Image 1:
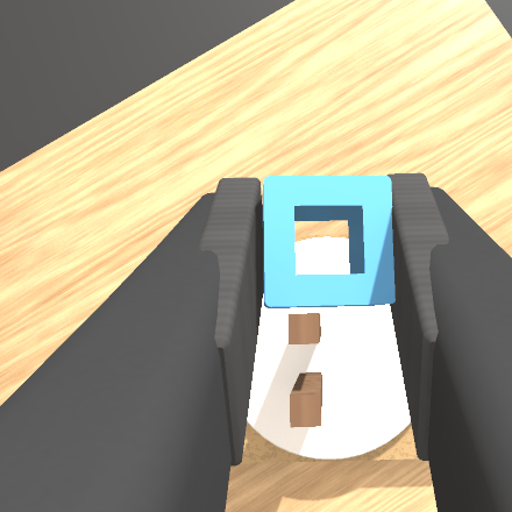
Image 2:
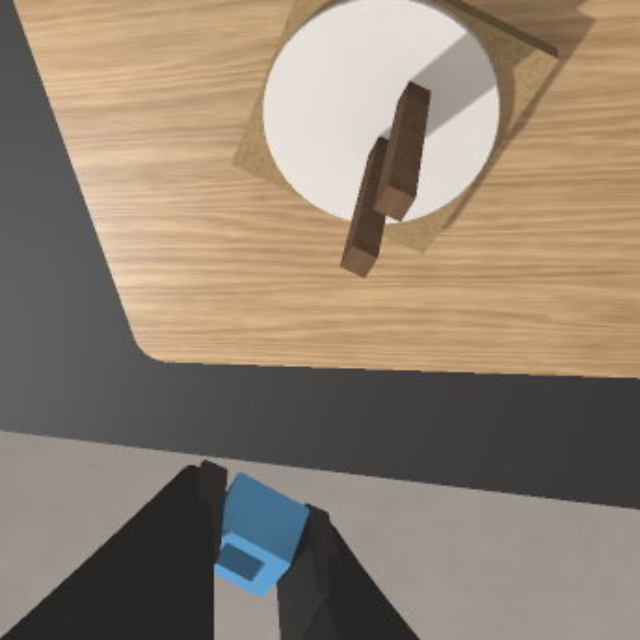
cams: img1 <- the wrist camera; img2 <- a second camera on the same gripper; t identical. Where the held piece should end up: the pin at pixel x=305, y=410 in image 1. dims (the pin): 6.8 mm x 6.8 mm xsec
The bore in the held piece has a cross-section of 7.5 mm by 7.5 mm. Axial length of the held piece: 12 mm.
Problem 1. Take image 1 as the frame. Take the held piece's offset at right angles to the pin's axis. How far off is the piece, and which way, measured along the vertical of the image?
28.9 mm toward the top

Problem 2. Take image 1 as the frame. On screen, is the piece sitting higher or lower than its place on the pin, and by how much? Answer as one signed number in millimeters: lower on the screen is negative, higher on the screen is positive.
+28.9 mm

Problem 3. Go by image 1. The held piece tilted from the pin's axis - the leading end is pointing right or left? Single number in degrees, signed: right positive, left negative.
-5.9

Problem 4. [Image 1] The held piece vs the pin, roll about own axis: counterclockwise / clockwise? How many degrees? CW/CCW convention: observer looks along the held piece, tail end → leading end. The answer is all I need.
0.0 deg
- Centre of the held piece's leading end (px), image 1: [319, 250]
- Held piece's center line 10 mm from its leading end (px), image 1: [327, 241]
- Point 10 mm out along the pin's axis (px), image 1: [303, 417]
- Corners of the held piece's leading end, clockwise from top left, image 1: [262, 195], [372, 194], [377, 305], [263, 308]
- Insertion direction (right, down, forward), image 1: [0.00, 0.16, 0.99]
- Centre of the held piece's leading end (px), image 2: [261, 508]
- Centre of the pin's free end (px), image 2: [394, 204]
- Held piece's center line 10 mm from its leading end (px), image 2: [242, 553]
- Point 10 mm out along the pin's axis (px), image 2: [390, 228]
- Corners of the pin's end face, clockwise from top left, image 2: [387, 185], [415, 198], [400, 222], [373, 209]
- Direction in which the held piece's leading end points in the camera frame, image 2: [0.33, -0.63, 0.71]
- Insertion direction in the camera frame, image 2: [0.23, -0.67, 0.70]
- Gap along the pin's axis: 68.1 mm
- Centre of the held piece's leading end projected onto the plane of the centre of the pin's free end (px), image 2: [322, 287]
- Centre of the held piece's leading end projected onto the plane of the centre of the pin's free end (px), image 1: [322, 279]
